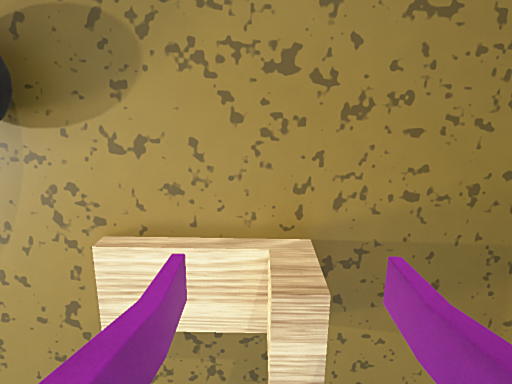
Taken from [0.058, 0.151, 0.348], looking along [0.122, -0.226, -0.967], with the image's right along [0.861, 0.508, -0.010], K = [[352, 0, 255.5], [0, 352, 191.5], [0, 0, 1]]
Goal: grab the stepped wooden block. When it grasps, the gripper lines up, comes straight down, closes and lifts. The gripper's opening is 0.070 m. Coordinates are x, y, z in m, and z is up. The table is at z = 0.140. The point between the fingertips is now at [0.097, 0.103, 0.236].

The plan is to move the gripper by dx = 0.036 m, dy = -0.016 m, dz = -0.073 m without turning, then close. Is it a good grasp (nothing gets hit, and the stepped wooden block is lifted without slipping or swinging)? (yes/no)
yes

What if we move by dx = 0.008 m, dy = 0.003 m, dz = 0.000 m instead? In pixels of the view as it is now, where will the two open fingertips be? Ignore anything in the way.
[209, 282] and [408, 286]

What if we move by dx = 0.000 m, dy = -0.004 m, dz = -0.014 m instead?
[190, 267] and [368, 270]

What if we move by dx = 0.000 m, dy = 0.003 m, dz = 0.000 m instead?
[190, 270] and [391, 273]

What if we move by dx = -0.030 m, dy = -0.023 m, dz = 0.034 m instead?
[16, 356] and [283, 361]

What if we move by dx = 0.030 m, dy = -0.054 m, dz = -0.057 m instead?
[210, 327] and [337, 330]

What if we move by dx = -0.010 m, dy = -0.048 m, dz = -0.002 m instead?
[107, 358] and [288, 361]

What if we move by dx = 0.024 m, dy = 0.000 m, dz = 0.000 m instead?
[246, 309] and [441, 312]
